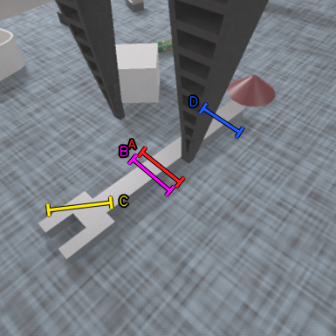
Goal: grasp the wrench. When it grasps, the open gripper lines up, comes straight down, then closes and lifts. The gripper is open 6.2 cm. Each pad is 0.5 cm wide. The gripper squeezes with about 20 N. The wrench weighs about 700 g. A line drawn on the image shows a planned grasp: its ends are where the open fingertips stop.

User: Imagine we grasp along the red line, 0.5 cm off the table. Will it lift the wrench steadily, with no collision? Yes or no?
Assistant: Yes
